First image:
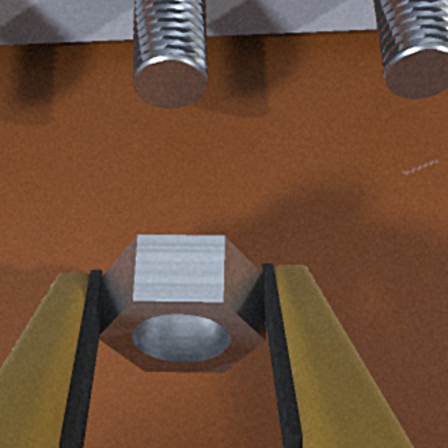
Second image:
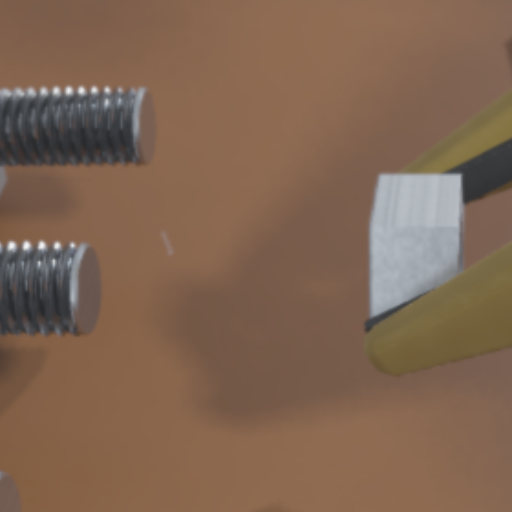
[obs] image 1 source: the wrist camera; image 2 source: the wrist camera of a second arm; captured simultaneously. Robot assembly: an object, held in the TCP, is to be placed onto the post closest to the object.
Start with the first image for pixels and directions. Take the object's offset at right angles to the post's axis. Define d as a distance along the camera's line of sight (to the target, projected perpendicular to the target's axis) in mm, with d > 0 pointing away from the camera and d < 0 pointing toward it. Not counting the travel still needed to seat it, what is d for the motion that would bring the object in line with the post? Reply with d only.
2
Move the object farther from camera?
Yes
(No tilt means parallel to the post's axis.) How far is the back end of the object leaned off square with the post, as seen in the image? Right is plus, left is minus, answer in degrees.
-2°
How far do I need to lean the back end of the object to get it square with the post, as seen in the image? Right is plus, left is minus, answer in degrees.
2°
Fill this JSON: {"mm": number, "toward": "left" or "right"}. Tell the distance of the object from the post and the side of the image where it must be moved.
{"mm": 2, "toward": "left"}
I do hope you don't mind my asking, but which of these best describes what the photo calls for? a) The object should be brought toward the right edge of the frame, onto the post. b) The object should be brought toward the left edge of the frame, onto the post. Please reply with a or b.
b
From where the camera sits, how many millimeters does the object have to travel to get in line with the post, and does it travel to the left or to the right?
2 mm, to the left
